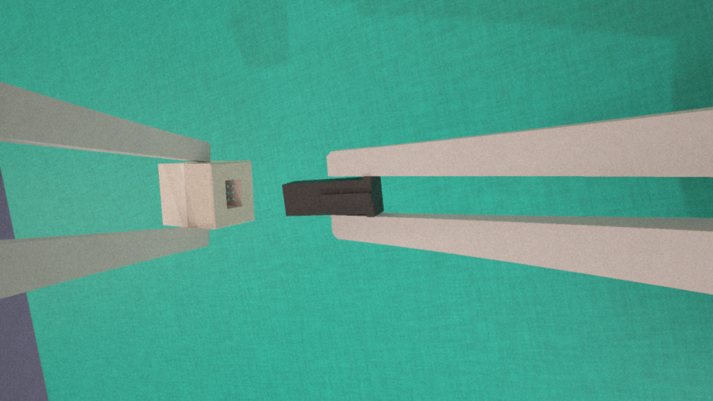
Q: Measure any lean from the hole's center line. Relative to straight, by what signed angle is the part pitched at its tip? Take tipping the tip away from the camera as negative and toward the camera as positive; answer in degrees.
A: +7°
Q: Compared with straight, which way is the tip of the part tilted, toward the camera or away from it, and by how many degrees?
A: Toward the camera, 7°
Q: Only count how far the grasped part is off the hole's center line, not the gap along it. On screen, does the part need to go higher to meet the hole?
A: Yes
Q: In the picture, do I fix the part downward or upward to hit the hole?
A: Fix it upward in the picture.
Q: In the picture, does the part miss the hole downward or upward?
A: It misses downward in the picture.
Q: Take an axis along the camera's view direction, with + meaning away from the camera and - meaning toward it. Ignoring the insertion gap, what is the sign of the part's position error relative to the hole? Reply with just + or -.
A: -
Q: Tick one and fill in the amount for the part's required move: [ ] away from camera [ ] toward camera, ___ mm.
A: Away from camera, 7.9 mm
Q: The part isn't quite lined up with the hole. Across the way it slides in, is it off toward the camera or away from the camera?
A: toward
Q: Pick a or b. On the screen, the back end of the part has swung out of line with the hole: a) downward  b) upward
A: b
